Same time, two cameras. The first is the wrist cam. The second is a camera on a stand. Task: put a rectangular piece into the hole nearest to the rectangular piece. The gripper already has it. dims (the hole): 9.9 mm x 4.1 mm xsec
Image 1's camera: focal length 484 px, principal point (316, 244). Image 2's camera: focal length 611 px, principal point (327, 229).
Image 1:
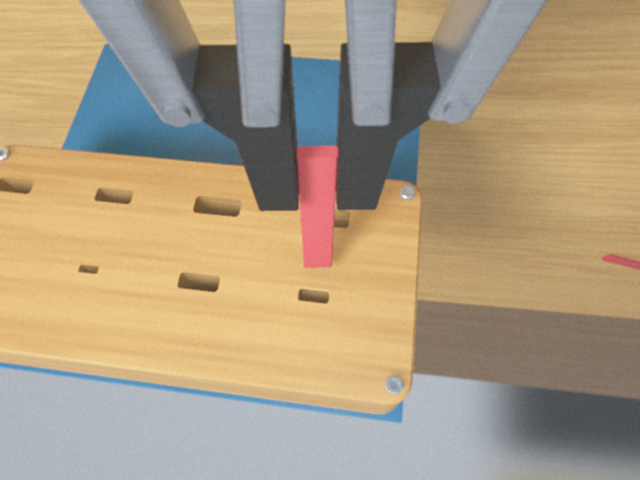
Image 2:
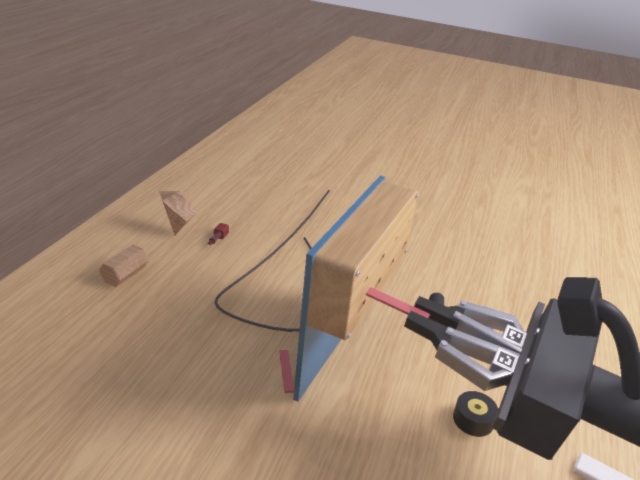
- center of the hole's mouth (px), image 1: (313, 295)
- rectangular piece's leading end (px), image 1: (317, 263)
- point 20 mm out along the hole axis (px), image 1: (310, 273)
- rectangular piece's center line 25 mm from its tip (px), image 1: (317, 222)
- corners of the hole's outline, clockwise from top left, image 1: (299, 287), (330, 291), (328, 303), (297, 299)
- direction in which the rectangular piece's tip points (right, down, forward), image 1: [0.00, 0.49, 0.87]
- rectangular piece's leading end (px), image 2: (367, 290)
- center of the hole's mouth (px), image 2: (365, 280)
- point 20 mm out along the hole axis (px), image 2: (387, 288)
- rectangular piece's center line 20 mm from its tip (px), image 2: (389, 300)
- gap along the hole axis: 0.3 cm
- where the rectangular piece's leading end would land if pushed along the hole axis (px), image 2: (364, 289)
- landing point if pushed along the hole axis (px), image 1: (318, 266)

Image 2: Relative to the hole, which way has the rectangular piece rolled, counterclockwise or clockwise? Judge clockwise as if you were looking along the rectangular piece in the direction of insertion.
counterclockwise

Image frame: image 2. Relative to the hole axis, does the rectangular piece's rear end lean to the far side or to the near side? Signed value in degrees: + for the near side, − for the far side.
-2

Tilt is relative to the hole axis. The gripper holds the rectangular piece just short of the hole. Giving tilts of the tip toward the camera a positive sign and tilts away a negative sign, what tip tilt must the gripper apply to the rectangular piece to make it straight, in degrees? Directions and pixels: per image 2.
-2°

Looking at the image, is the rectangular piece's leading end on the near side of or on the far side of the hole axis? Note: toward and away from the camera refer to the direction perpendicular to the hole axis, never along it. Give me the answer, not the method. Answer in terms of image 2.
far side

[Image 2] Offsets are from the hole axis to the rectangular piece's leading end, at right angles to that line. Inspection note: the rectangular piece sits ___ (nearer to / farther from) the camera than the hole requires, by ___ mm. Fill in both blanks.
Farther from, 6 mm

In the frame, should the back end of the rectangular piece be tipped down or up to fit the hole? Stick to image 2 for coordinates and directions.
up

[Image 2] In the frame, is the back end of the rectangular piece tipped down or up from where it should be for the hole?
down
